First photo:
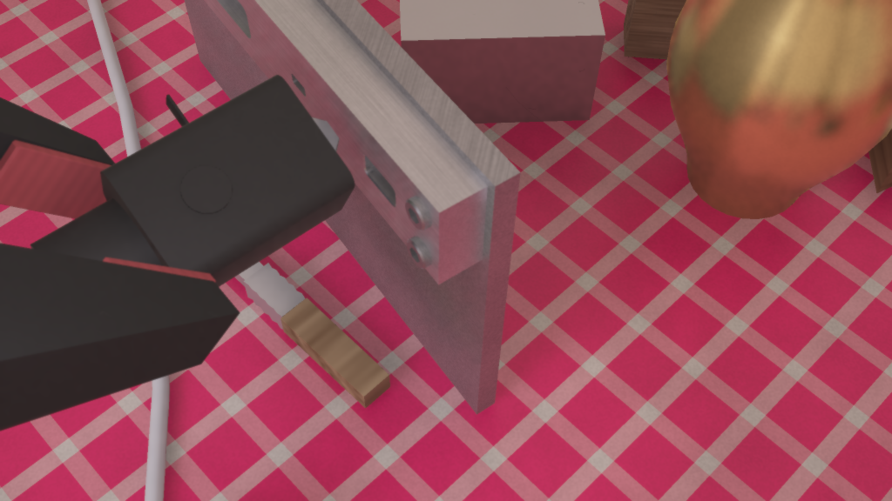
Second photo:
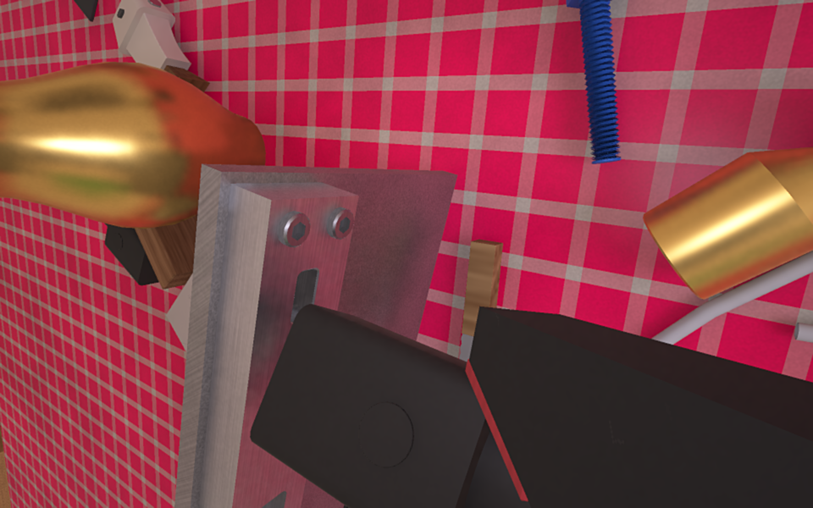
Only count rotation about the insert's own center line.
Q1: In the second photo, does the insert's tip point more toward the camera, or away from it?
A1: Away

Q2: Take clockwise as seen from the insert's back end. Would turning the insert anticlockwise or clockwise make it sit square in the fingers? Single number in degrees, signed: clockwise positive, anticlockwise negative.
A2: -24

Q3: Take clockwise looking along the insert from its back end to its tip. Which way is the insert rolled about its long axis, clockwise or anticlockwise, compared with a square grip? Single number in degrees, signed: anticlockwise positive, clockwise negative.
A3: -24

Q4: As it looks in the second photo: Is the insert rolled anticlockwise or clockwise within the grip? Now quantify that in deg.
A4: Clockwise, 24 degrees

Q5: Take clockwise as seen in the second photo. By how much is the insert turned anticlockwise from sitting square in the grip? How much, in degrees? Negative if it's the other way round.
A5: -24
